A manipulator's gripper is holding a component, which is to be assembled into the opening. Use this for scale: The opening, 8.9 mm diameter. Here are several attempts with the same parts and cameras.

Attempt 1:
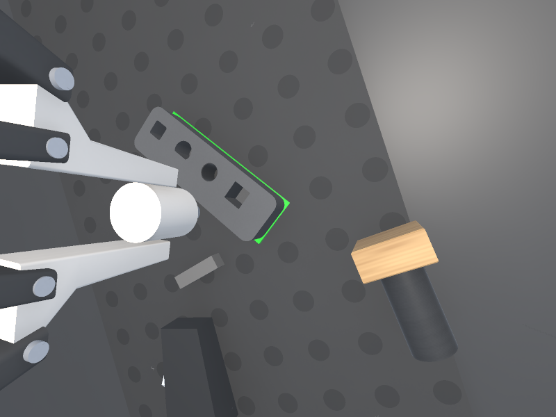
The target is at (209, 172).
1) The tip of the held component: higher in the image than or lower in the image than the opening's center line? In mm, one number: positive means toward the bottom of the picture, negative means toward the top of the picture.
+21
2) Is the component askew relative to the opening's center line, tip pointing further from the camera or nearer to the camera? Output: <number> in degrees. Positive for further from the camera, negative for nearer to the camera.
+2
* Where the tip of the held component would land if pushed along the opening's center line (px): (204, 212)

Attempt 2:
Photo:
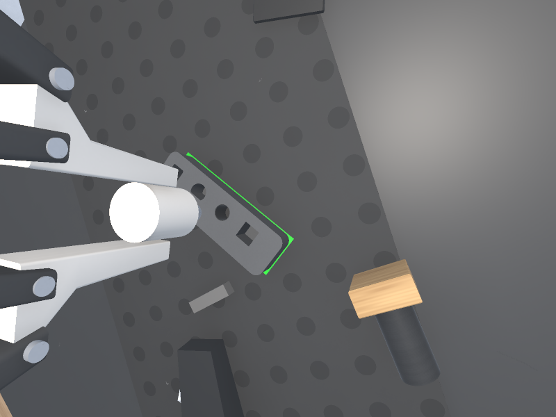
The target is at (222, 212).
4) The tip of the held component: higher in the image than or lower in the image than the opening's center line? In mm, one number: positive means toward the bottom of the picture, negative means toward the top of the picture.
0
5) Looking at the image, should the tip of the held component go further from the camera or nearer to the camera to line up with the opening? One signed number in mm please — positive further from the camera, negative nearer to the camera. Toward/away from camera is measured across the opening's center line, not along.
0
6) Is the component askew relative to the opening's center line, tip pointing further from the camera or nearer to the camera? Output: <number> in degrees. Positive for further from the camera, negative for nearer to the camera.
0
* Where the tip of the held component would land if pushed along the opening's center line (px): (222, 212)

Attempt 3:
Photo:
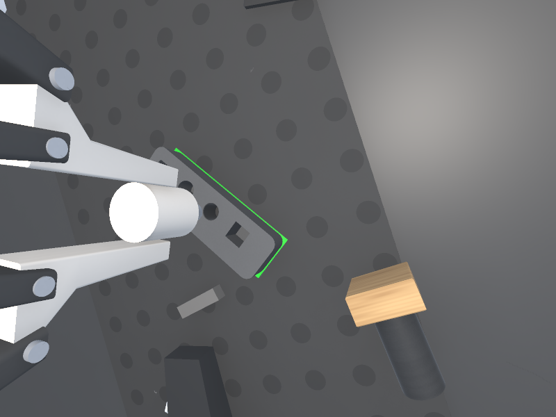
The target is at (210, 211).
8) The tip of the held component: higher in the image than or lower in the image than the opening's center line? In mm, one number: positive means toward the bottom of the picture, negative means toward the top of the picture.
0
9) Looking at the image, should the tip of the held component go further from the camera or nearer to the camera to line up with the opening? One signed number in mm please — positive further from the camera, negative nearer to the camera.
+1
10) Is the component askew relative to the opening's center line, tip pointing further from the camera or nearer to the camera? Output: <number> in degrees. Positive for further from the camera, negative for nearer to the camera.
-1
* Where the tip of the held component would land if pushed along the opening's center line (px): (213, 212)

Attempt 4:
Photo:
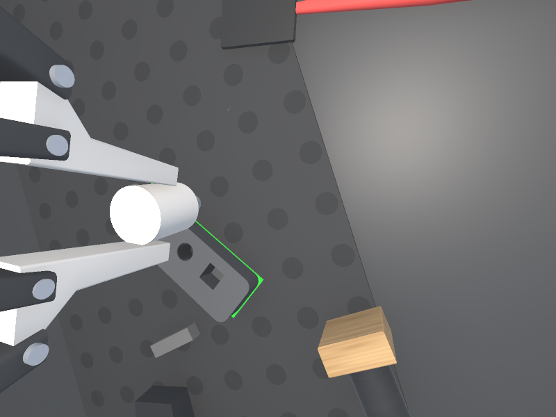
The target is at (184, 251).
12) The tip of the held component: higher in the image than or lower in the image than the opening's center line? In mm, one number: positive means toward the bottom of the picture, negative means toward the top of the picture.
-24
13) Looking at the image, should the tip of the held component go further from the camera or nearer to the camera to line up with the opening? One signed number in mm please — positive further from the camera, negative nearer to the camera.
+13
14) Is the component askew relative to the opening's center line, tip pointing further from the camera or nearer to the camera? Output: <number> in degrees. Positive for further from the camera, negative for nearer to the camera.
-2
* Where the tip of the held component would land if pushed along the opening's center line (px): (205, 204)

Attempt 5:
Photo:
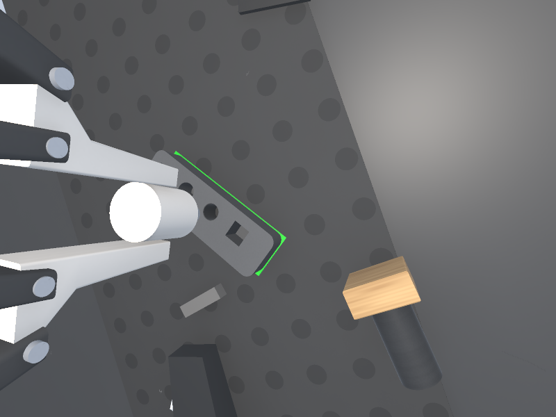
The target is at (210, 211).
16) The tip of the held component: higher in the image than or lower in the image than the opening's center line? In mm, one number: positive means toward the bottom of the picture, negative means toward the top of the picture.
+1
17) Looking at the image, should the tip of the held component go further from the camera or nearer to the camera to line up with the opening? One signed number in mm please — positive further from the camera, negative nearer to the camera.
+2
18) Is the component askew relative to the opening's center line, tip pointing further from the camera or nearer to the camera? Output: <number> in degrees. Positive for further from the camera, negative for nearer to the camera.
+2
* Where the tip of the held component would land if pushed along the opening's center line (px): (214, 213)

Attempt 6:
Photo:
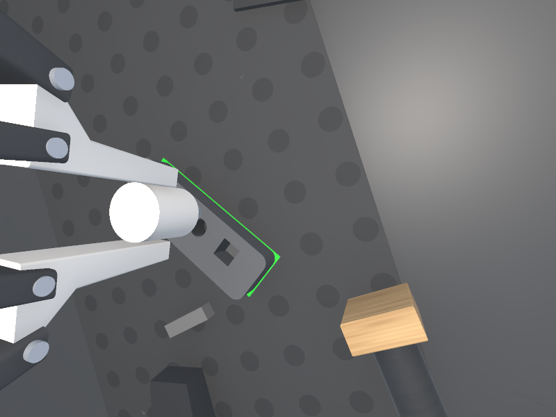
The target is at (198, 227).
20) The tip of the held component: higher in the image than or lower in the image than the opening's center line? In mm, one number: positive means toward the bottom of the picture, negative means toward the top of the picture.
-7
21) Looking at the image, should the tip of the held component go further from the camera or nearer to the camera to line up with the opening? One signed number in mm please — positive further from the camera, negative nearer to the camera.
+3
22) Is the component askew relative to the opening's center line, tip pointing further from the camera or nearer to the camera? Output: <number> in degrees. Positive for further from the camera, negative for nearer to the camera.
0
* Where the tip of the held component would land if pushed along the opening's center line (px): (202, 212)

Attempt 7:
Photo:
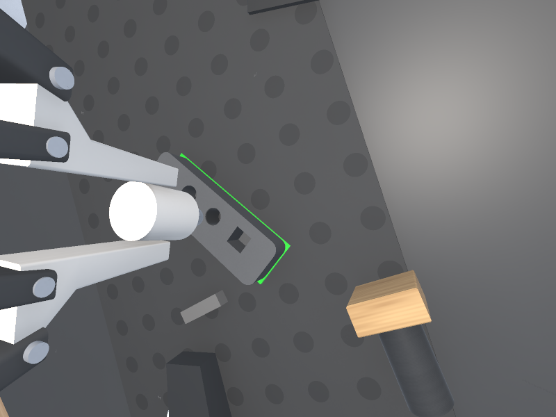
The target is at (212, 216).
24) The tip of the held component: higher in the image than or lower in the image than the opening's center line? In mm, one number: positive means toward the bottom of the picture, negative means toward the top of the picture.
0
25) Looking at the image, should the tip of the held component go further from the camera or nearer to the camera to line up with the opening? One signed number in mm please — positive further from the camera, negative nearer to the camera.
+1
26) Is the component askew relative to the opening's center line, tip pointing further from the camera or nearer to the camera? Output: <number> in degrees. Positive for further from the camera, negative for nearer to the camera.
0
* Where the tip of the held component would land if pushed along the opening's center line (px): (215, 217)

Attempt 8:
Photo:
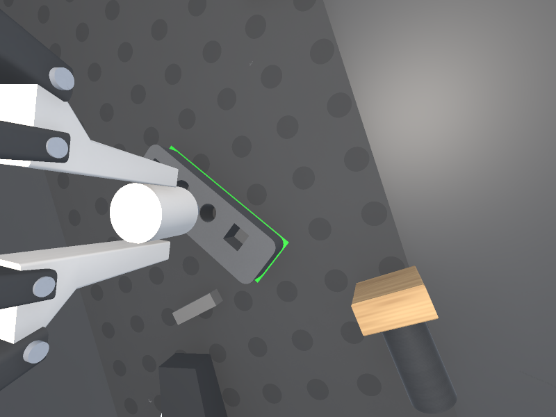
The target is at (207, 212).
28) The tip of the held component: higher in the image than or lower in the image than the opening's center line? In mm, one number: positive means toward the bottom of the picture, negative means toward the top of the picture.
-1
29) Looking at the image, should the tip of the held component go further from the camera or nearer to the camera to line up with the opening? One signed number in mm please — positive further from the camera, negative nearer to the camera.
-3
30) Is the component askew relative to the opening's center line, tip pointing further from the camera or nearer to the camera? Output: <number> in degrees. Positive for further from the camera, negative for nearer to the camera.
+2
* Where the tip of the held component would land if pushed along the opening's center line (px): (202, 210)
